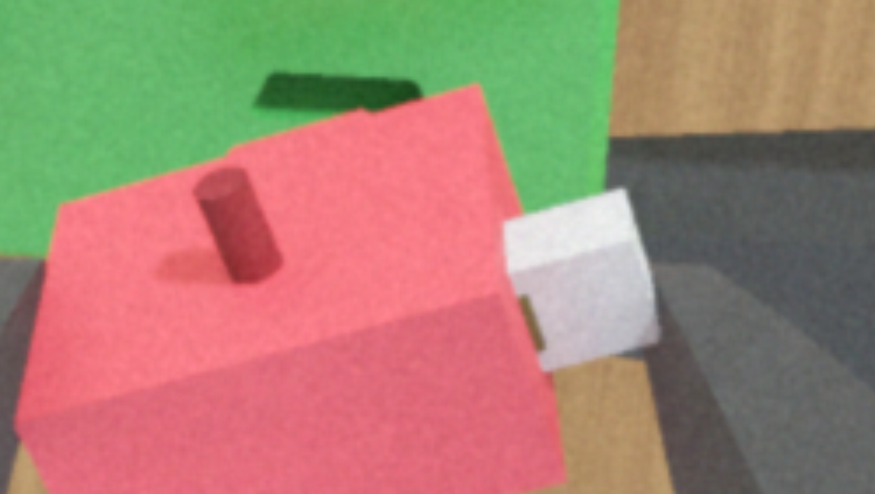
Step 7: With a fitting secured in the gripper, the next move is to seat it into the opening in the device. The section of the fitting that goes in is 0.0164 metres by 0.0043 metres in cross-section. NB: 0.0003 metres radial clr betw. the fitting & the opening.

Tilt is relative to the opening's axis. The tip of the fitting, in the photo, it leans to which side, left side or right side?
left

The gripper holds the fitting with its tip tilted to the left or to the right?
The tip is tilted to the left.

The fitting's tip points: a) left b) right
a

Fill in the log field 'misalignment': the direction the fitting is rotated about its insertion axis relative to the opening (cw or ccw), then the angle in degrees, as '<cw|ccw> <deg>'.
ccw 19

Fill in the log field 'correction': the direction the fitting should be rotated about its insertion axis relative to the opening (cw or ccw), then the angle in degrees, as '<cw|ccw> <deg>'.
cw 19

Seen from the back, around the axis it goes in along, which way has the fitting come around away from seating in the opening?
Counterclockwise

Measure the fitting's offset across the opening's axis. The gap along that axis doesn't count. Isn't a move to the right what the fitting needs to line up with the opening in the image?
Yes

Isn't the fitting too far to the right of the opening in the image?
No
